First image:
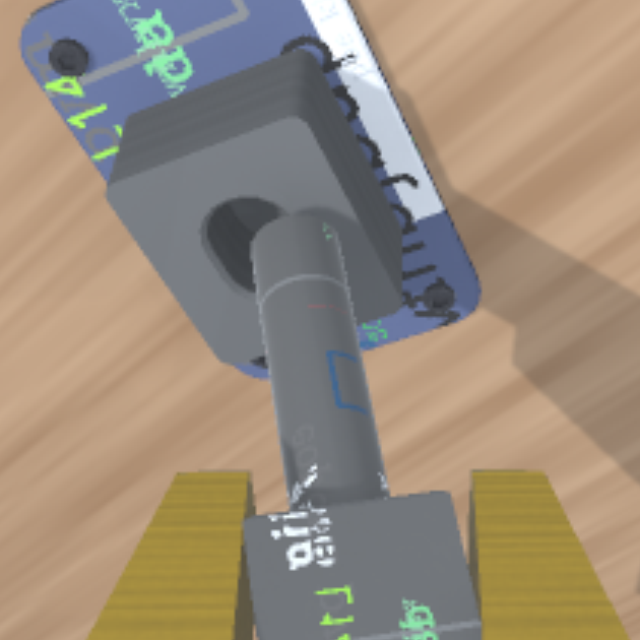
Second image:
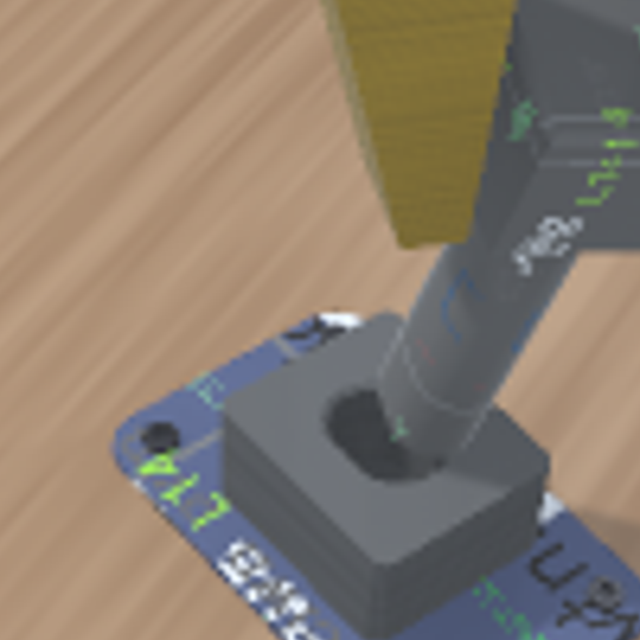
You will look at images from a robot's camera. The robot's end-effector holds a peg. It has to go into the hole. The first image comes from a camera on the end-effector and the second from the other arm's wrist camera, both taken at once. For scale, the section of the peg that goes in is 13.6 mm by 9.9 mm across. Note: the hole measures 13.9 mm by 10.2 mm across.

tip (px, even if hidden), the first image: x=295, y=252
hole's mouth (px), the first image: x=259, y=252
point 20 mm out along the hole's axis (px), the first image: x=243, y=369
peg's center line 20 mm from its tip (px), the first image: x=319, y=391
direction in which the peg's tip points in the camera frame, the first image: [-0.18, -0.84, 0.52]
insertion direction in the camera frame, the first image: [0.00, -0.75, 0.66]
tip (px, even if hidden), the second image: x=422, y=409
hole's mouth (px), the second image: x=386, y=432
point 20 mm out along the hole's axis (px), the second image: x=400, y=303
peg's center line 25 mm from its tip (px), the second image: x=498, y=271
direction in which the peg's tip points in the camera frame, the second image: [-0.31, 0.50, 0.81]
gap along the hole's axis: 1.4 mm
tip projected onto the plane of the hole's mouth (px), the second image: x=421, y=418
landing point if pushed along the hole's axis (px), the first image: x=295, y=245
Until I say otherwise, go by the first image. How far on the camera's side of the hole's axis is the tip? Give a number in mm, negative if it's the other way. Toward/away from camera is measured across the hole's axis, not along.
1.7
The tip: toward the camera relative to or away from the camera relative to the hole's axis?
toward
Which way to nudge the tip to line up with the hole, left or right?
left
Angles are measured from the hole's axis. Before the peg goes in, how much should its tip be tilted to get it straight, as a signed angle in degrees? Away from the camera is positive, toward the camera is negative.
+8°
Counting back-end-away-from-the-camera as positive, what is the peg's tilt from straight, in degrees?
8 degrees
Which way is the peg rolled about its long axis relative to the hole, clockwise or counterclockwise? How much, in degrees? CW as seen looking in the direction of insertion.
23° clockwise
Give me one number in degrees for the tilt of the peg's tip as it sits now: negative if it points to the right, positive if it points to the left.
+12°
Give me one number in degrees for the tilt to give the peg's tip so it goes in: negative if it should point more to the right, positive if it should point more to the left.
-12°
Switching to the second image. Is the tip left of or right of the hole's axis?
right
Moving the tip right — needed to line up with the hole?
no
